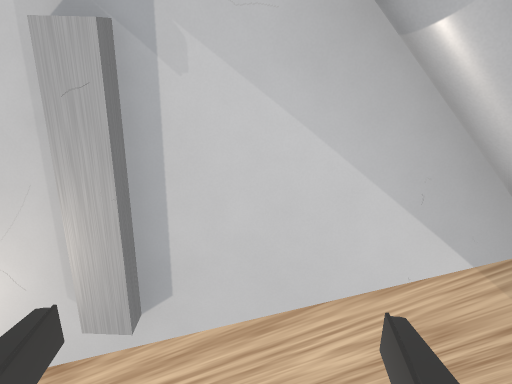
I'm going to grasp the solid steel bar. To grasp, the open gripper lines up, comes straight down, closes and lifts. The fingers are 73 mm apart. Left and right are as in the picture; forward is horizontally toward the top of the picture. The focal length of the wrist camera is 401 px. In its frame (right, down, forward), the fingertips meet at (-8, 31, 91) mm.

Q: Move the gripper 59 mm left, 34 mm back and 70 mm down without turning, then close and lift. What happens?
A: It's held firmly, and lifts cleanly.

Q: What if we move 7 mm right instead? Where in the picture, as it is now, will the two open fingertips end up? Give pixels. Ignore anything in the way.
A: (93, 323) and (415, 332)

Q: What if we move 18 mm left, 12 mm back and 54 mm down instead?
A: (89, 248) and (288, 253)
